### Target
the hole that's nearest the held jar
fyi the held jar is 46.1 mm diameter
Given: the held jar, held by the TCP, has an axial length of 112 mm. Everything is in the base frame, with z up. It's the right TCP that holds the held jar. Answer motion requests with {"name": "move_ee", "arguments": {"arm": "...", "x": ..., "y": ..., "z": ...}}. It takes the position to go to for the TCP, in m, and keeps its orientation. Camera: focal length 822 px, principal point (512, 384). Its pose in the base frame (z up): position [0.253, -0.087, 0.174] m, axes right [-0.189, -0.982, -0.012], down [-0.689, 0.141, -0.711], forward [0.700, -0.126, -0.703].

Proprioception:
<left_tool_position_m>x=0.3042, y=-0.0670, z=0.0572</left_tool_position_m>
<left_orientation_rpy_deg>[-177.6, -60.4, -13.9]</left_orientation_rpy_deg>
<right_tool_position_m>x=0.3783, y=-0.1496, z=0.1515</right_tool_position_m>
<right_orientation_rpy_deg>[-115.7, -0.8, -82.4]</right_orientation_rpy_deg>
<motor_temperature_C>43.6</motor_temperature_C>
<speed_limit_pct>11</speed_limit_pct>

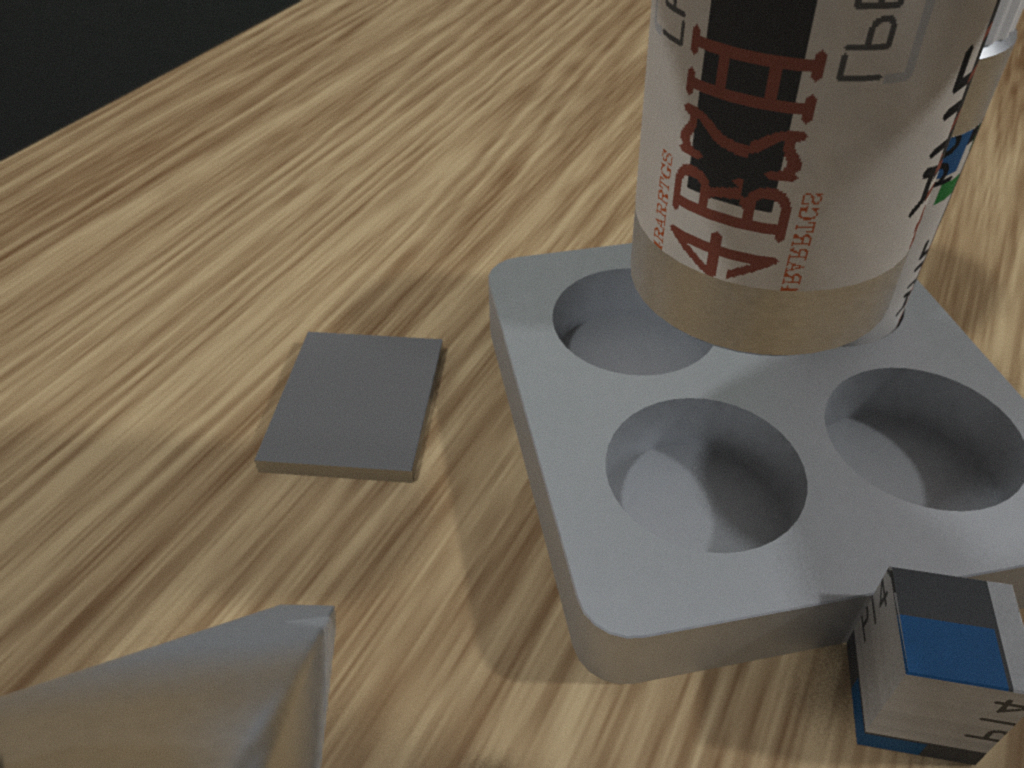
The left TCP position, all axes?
x=0.3042, y=-0.0670, z=0.0572
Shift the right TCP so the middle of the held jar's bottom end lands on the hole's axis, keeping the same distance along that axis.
{"name": "move_ee", "arguments": {"arm": "right", "x": 0.3828, "y": -0.1511, "z": 0.1515}}
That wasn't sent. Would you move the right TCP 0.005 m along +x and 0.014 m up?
{"name": "move_ee", "arguments": {"arm": "right", "x": 0.3833, "y": -0.1496, "z": 0.1655}}
